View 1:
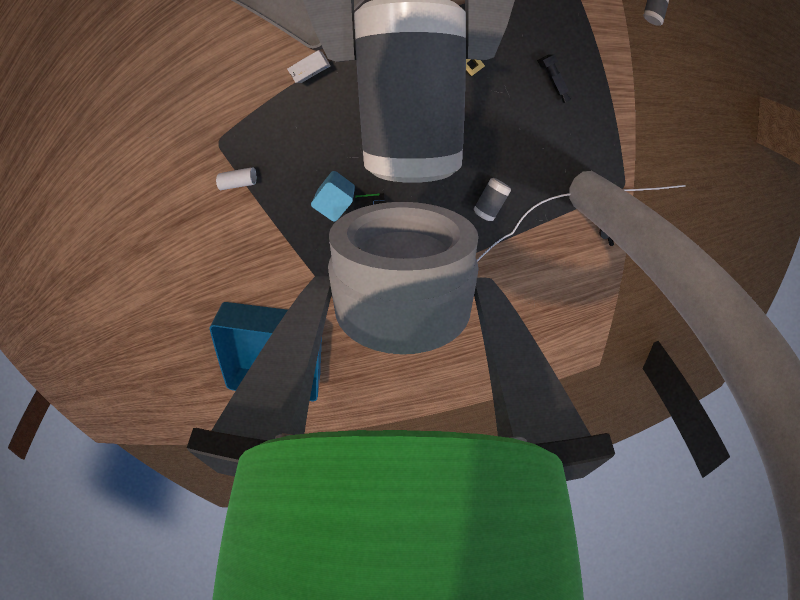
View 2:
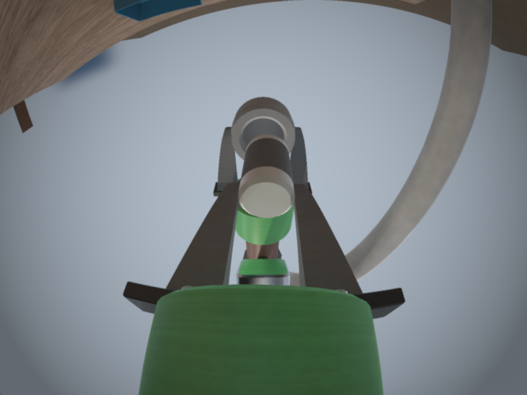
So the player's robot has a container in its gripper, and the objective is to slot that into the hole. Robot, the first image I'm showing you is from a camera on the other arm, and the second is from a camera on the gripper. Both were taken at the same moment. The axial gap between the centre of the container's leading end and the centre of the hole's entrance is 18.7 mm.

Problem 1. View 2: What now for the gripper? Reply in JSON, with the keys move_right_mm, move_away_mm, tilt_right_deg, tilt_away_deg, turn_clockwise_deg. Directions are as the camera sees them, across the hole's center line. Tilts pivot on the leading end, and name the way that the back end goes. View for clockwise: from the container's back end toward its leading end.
{"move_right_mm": -2.3, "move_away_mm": -0.5, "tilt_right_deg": 2, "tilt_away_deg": -2, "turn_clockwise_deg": 0}
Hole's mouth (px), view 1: [403, 229]
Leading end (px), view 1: [413, 168]
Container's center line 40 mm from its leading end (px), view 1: [410, 20]
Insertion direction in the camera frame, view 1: [0.00, 0.78, 0.63]
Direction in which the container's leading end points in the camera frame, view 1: [0.03, 0.75, 0.66]
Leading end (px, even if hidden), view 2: [267, 152]
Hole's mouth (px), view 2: [263, 139]
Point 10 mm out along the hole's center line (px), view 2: [263, 145]
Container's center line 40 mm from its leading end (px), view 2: [266, 195]
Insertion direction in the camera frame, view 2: [-0.01, -0.65, 0.76]
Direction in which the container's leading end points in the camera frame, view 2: [0.02, -0.67, 0.74]
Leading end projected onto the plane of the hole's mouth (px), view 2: [266, 139]
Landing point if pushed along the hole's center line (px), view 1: [411, 229]
